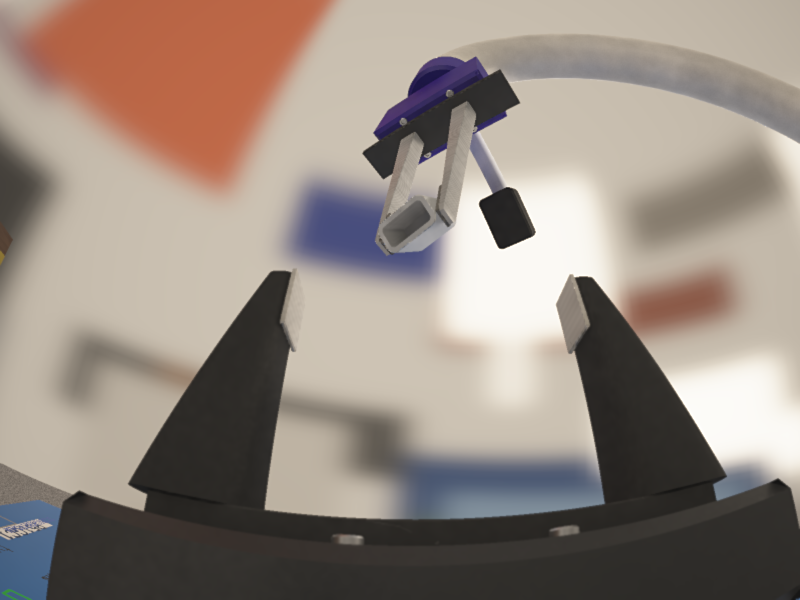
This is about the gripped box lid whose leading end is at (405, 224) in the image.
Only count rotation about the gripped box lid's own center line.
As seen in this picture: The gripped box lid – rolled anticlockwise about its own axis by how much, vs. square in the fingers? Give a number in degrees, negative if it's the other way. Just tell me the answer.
10
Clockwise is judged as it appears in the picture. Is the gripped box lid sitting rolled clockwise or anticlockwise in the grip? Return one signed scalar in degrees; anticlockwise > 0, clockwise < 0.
10
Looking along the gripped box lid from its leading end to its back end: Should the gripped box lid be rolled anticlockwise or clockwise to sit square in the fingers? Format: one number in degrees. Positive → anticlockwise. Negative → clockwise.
-10
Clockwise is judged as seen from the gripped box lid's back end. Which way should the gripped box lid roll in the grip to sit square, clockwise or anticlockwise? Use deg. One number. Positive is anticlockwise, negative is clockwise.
10
